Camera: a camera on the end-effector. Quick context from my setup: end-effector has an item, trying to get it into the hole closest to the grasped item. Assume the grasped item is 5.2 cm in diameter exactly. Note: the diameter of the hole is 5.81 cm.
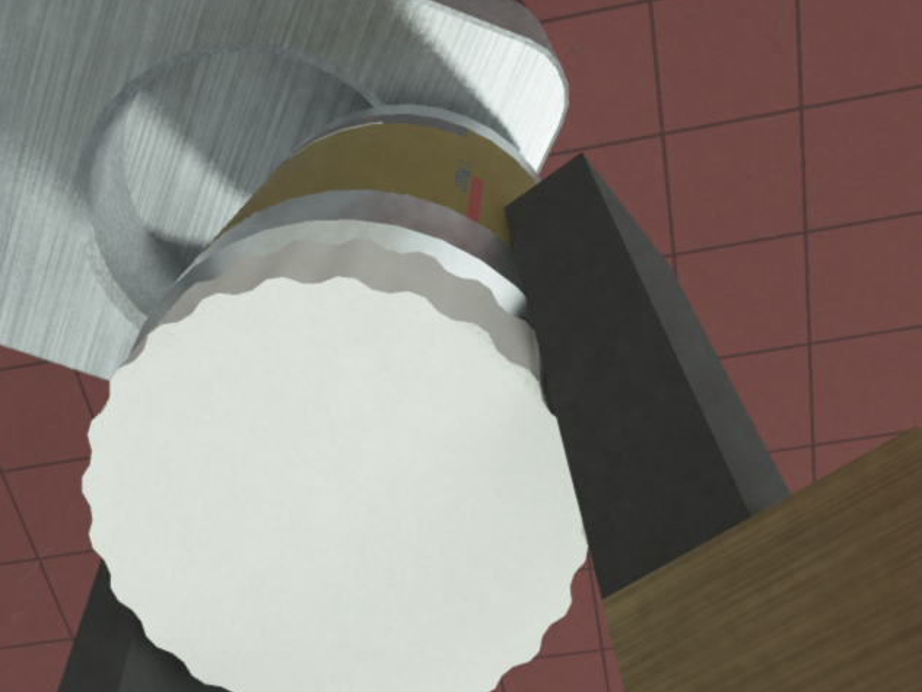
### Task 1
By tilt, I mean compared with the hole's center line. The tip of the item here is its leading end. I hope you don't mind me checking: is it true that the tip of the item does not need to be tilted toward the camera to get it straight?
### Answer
No

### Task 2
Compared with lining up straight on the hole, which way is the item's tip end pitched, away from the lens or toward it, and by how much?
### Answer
Away from the lens, 6°

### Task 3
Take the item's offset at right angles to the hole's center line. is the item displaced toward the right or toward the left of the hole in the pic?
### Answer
toward the right

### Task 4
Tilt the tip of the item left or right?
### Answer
Left
